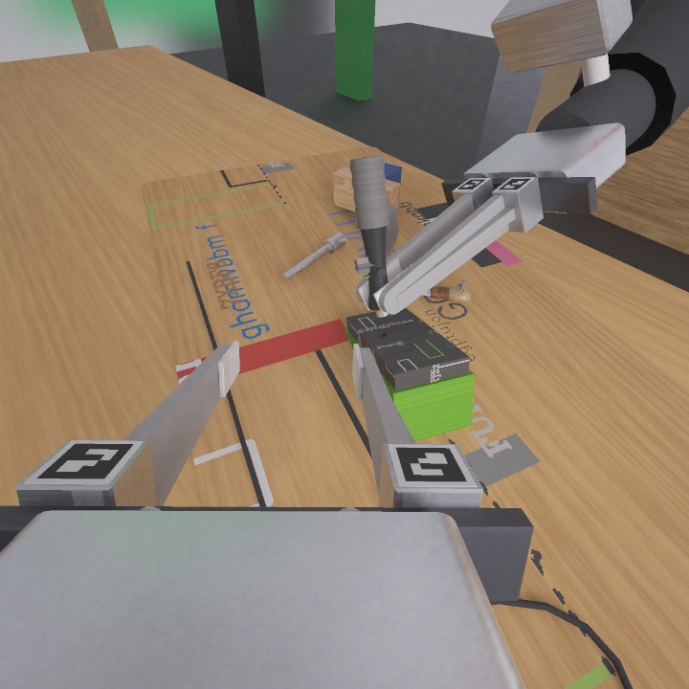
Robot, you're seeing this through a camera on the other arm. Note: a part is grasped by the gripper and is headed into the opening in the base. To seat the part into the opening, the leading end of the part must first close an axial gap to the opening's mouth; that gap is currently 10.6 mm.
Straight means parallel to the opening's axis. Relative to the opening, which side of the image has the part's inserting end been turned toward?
Right

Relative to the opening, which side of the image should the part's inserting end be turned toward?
Left

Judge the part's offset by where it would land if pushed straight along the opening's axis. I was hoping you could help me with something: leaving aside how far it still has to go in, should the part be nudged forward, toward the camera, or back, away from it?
forward

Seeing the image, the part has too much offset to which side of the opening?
The right

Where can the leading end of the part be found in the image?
(381, 315)

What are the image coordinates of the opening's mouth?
(380, 335)

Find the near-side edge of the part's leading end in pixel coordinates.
(381, 317)

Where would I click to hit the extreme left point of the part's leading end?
(376, 315)

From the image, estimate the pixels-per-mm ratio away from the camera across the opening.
0.8

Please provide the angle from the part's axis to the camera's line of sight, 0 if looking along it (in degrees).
67.7 deg

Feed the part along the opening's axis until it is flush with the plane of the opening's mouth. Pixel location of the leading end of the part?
(382, 333)
